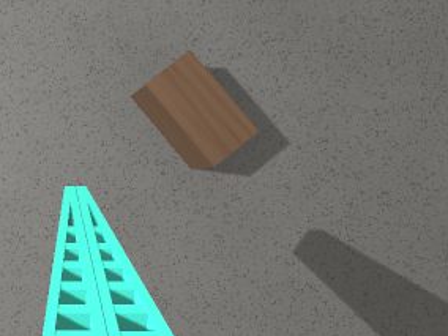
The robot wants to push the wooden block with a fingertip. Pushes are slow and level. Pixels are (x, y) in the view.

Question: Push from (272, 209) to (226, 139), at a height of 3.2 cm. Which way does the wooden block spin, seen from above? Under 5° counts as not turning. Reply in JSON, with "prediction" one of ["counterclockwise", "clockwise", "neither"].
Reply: {"prediction": "neither"}
